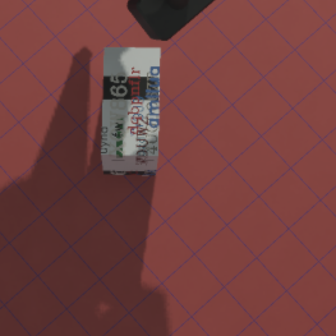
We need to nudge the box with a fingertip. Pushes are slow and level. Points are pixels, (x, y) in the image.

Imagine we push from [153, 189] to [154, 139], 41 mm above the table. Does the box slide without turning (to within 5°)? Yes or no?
No
